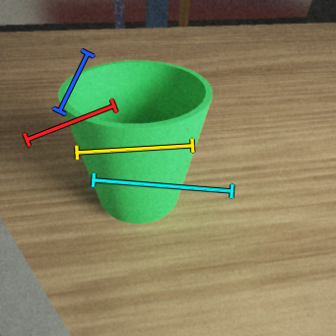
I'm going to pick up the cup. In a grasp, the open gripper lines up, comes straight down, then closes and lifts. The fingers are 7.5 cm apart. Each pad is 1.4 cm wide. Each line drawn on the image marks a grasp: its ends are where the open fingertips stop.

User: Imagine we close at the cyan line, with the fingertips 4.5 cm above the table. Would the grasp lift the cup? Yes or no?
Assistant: No
